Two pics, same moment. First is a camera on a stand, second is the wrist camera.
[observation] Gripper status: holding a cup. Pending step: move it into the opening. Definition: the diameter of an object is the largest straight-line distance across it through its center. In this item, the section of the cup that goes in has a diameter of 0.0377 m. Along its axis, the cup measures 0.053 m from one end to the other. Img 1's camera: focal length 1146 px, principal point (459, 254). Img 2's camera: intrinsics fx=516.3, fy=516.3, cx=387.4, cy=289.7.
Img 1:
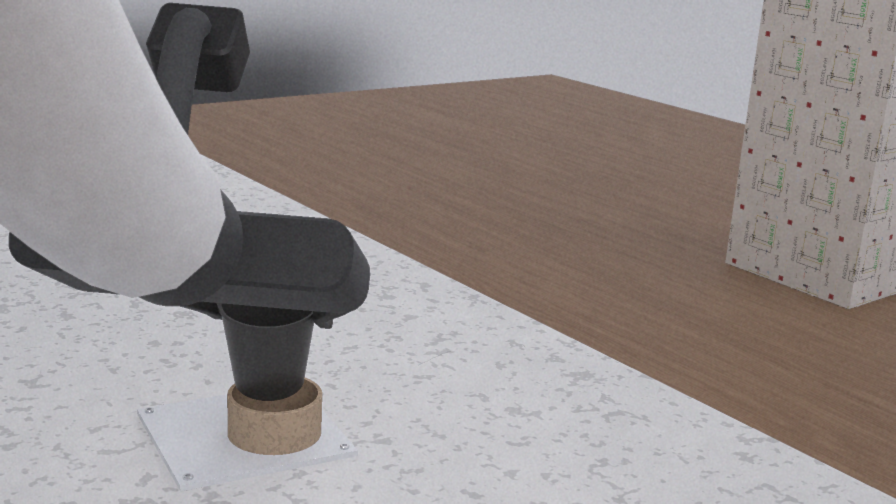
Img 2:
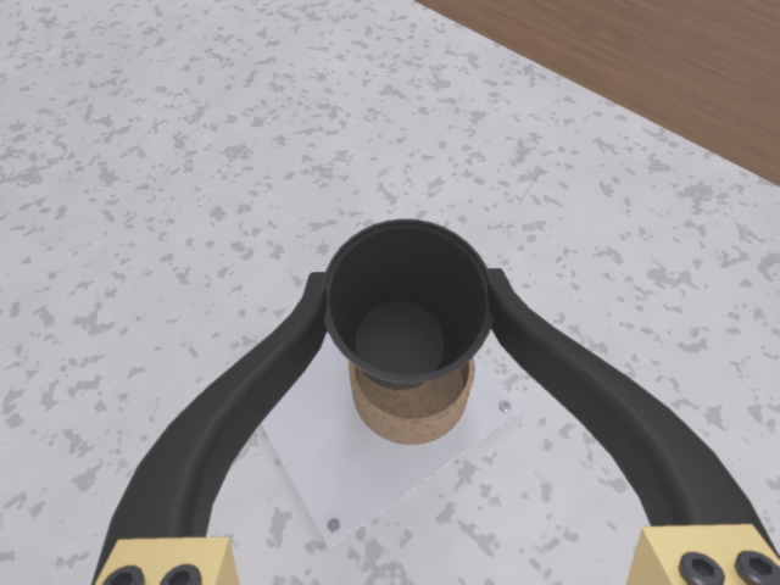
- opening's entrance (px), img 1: (275, 392)
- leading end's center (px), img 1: (269, 379)
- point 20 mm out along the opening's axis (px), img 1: (275, 358)
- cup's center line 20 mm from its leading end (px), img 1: (269, 349)
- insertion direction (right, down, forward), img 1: [-0.06, 0.94, 0.32]
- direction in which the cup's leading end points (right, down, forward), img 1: [-0.08, 0.85, 0.52]
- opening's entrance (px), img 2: (411, 363)
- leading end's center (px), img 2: (399, 343)
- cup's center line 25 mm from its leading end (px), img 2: (403, 324)
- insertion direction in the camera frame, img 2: [0.01, 0.56, 0.83]
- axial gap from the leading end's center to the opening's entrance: 4.1 mm
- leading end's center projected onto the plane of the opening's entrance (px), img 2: (399, 348)
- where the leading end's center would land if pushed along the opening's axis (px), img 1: (269, 386)
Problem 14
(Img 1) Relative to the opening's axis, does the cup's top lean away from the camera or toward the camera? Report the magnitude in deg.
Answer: 12.2 degrees toward
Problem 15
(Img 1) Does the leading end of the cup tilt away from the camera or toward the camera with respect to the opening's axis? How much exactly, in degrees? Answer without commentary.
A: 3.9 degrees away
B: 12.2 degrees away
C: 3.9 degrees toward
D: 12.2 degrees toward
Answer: B
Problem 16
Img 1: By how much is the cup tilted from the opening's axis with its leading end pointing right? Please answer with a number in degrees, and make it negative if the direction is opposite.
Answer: 0.7
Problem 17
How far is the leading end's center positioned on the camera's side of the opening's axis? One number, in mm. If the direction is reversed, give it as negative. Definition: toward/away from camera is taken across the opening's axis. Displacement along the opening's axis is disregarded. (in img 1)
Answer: -7.7
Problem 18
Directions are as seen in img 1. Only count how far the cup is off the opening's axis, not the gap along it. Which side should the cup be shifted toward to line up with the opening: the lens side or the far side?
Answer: the lens side
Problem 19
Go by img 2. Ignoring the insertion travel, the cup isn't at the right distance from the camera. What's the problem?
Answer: It's too far from the camera.
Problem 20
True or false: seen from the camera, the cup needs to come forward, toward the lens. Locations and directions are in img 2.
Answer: True
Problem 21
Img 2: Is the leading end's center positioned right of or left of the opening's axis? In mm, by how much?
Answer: 5.2 mm left
